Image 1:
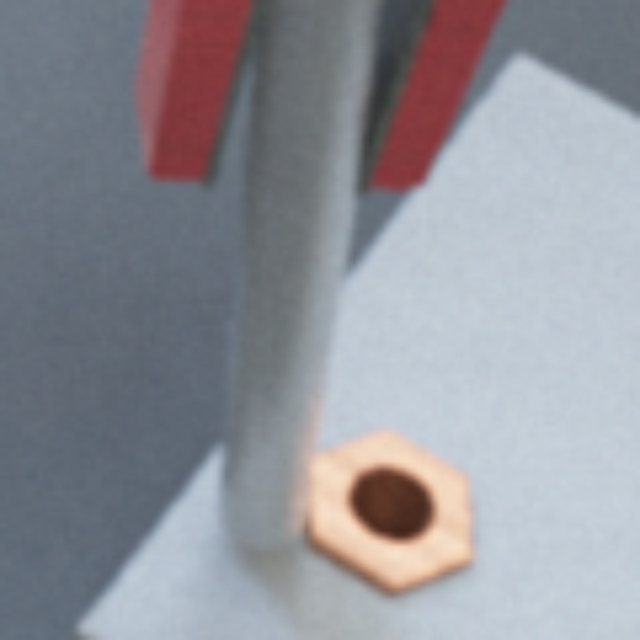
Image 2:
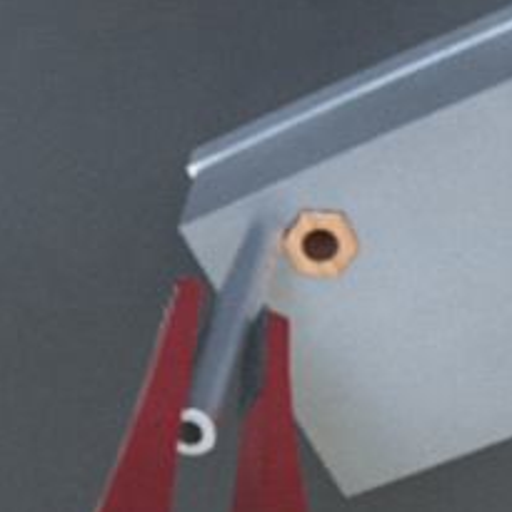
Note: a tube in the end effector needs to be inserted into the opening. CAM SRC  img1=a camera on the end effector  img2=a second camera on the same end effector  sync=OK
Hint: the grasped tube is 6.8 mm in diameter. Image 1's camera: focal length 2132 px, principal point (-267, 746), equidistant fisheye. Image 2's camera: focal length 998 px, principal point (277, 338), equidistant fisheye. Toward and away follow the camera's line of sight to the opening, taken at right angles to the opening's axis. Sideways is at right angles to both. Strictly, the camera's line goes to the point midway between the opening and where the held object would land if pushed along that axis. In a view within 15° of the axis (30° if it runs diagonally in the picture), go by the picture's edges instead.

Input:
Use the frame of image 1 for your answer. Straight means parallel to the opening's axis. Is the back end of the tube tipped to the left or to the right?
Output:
left

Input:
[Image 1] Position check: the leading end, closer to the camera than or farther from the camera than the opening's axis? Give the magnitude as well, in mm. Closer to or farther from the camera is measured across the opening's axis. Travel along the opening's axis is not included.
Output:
Closer, 5.2 mm

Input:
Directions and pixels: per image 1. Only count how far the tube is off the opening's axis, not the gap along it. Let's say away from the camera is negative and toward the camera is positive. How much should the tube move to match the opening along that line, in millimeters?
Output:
-5.2 mm

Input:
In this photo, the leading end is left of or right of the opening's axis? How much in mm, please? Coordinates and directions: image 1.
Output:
Left, 9.1 mm

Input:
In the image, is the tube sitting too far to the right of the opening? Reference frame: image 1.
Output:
No
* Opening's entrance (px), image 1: (392, 503)
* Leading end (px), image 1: (261, 510)
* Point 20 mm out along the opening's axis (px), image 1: (456, 339)
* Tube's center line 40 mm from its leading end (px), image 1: (305, 133)
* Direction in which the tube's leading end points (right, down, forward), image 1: [0.14, 0.46, 0.88]
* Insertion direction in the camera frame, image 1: [0.03, 0.46, 0.89]
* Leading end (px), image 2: (266, 228)
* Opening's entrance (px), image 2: (320, 245)
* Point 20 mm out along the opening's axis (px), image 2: (319, 299)
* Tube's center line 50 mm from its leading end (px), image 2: (214, 366)
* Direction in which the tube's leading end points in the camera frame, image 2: [0.14, -0.48, 0.87]
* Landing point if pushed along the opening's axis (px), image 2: (266, 226)
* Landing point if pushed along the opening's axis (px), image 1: (260, 514)
